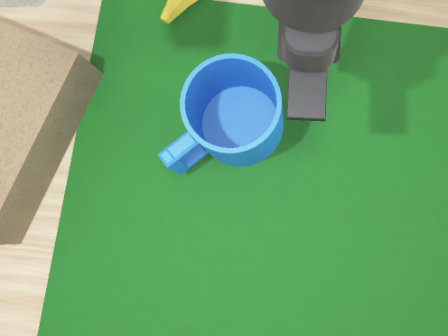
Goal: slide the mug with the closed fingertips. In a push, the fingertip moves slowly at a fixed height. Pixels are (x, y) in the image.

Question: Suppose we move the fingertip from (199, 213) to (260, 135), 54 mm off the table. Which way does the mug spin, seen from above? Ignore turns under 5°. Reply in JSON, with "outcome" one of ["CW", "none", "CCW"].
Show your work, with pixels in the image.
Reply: In the image, it goes mostly up.
The center of mass is at (230, 121). Projected to the push's height, it's at (228, 117).
The push's line passes right of the center of mass.
Pushing up, right of the center of mass, turns it counterclockwise.
Answer: {"outcome": "CCW"}
